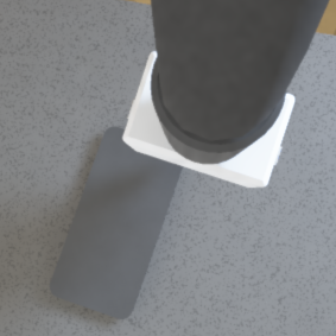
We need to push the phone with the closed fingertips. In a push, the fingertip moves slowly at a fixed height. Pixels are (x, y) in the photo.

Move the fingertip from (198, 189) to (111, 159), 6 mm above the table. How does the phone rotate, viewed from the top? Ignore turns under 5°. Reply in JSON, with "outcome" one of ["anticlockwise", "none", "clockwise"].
{"outcome": "anticlockwise"}
